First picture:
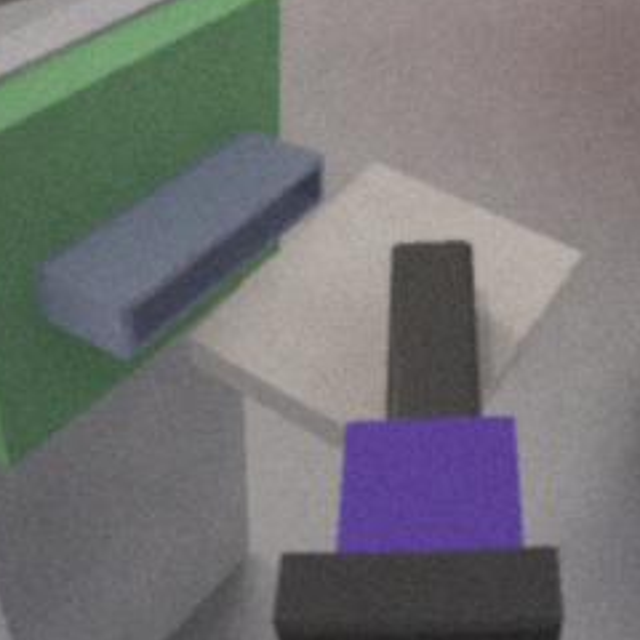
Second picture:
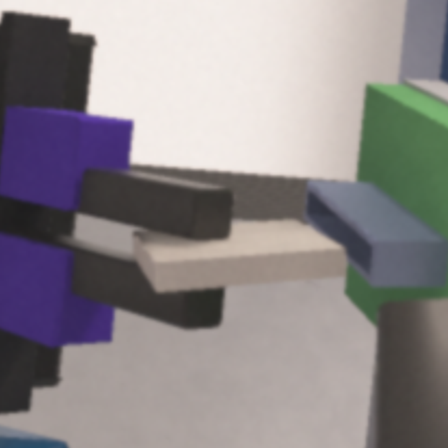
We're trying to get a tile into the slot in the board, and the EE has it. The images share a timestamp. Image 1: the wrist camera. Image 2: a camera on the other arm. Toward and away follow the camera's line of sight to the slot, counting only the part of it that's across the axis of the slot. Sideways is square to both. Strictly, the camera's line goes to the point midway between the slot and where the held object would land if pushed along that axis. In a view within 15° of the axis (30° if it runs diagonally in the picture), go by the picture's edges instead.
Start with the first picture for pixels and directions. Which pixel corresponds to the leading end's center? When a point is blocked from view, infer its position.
(288, 254)

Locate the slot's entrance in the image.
(235, 249)

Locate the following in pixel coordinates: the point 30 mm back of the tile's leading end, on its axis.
(471, 346)

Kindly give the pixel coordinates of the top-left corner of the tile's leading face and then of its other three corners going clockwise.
(187, 335), (373, 161), (372, 187), (189, 361)

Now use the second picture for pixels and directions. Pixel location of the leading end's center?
(318, 245)

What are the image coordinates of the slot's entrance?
(336, 229)

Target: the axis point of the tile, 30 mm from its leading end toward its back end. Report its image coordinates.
(172, 256)

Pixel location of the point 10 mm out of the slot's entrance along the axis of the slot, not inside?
(290, 228)

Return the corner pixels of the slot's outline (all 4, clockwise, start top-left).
(308, 188), (372, 246), (369, 276), (305, 214)

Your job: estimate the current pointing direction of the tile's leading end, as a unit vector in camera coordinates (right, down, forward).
[0.98, -0.03, 0.21]

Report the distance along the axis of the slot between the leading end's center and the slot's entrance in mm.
5.3 mm

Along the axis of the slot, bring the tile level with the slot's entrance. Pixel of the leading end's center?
(343, 246)

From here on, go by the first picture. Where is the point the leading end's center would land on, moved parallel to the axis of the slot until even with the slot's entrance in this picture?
(257, 243)

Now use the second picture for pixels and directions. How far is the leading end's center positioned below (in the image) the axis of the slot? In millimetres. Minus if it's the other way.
+3.4

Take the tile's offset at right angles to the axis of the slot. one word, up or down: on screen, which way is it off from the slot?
down

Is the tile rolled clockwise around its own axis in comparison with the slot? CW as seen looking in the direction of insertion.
no

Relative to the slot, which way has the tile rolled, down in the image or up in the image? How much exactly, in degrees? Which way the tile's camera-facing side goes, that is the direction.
up, 9°

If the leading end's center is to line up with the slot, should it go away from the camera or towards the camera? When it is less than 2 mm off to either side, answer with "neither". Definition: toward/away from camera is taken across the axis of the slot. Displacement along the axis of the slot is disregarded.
away

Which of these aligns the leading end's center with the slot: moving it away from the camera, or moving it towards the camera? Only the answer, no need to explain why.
away

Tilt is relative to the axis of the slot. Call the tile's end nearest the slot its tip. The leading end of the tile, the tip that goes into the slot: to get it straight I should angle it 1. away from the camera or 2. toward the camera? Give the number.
1

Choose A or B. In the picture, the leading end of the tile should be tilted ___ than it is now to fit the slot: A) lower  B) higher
A

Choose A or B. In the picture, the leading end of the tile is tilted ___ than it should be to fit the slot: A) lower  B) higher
B

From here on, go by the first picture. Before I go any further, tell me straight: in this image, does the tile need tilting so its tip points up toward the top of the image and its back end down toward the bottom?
No

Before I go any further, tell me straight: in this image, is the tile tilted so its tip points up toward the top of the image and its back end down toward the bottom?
Yes

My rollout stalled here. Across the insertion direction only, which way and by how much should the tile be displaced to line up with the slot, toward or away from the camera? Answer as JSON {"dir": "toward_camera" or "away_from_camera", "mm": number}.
{"dir": "toward_camera", "mm": 5.5}

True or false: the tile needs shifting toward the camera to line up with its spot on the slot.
True
